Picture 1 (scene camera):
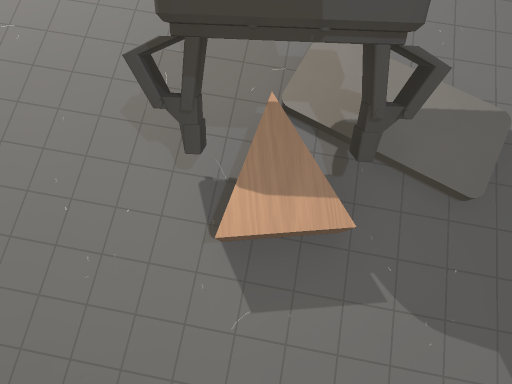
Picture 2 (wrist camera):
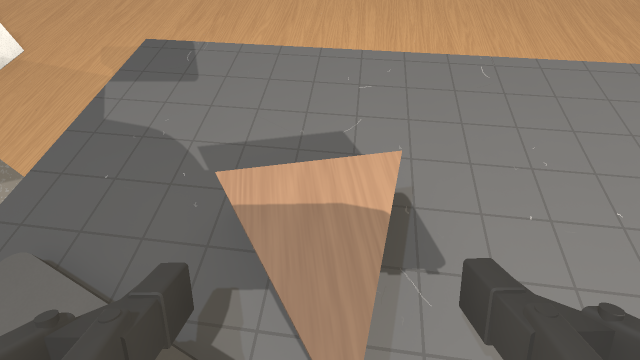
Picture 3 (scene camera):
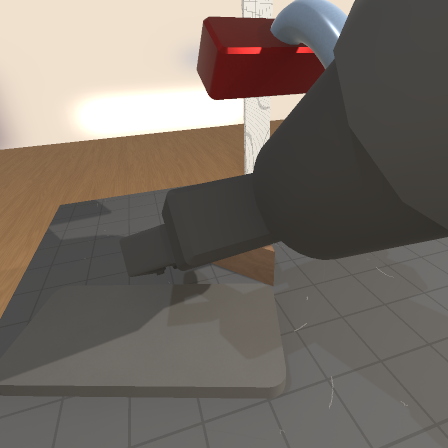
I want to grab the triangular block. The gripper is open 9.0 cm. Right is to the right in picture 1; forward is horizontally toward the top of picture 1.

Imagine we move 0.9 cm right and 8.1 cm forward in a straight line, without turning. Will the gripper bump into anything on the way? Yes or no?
No
